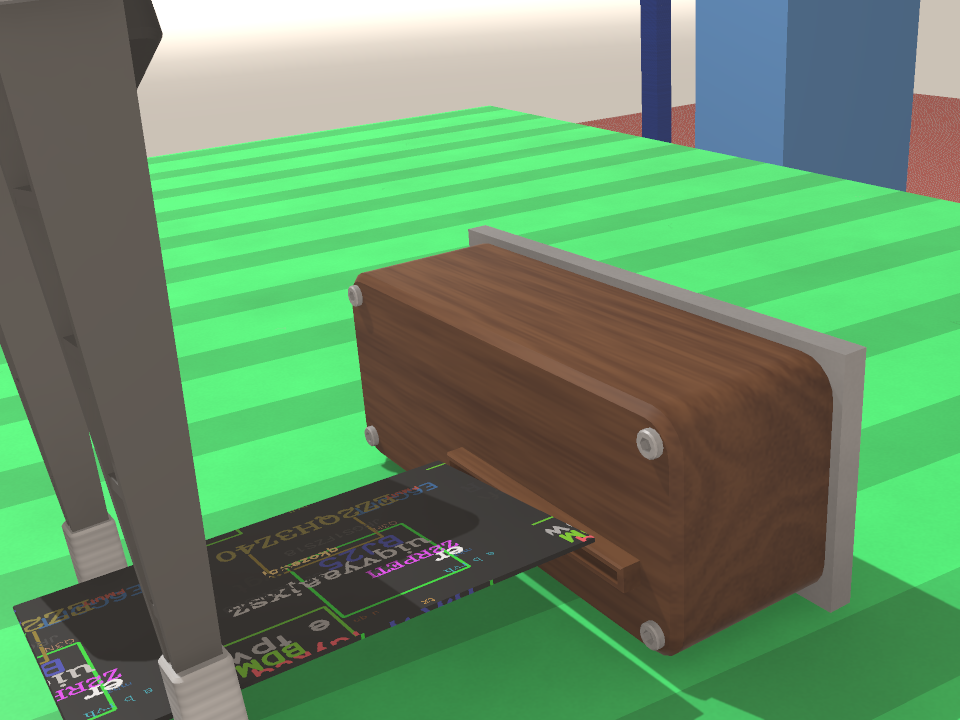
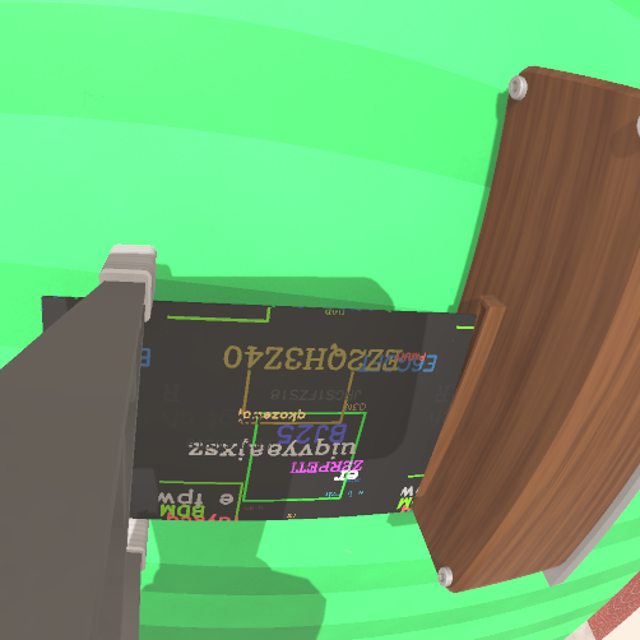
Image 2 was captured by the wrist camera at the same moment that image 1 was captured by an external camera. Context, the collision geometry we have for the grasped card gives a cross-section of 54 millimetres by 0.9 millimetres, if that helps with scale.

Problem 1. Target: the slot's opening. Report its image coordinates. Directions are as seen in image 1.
(524, 516)
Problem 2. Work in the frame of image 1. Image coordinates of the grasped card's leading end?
(509, 496)
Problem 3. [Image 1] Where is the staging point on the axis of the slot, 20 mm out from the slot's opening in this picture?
(436, 551)
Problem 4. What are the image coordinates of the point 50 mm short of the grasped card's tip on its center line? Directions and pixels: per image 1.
(262, 588)
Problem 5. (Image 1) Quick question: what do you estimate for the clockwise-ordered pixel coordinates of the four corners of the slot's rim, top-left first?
(449, 460), (617, 571), (617, 584), (450, 470)
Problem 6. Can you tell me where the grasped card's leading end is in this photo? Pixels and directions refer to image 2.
(442, 424)
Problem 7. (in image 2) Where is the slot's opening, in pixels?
(444, 408)
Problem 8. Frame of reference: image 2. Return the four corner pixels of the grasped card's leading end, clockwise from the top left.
(473, 319), (476, 321), (411, 507), (409, 505)
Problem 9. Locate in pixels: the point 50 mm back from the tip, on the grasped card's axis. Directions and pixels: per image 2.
(227, 428)
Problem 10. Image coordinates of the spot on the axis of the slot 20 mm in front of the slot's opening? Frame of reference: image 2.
(370, 412)
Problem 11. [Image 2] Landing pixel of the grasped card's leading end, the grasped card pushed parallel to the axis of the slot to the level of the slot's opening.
(453, 423)
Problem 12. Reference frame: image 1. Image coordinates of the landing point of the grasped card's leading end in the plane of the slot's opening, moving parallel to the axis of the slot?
(522, 491)
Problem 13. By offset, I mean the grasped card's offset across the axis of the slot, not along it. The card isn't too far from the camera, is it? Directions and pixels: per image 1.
No, it isn't.
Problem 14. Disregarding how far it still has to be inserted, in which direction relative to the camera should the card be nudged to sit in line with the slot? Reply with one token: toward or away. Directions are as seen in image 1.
away
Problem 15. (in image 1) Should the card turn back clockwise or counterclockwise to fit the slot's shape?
clockwise
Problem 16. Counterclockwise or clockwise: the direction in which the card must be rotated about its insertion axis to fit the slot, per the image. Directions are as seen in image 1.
clockwise
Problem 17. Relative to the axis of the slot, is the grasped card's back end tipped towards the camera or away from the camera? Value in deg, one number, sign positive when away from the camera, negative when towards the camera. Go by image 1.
0
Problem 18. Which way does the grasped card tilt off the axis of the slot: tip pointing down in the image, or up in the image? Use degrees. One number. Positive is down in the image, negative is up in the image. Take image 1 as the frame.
0
